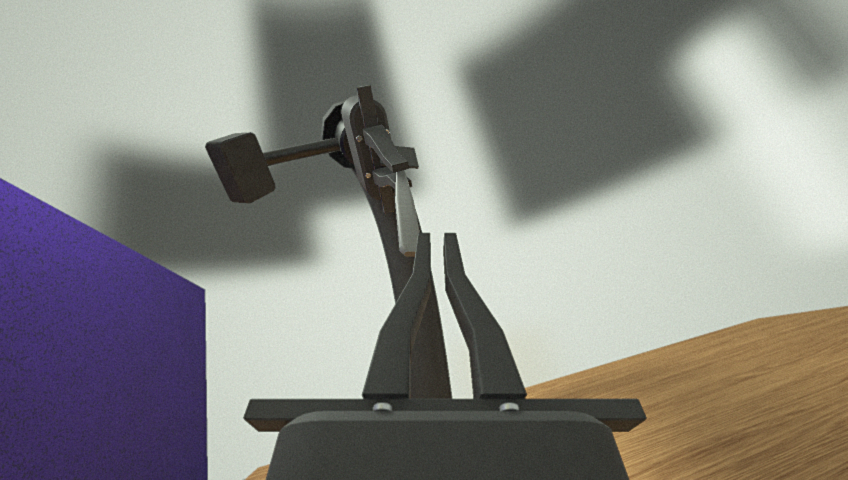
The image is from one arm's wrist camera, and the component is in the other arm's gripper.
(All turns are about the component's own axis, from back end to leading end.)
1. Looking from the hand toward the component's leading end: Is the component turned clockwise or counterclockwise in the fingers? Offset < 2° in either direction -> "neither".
counterclockwise

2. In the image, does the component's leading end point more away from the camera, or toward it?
toward
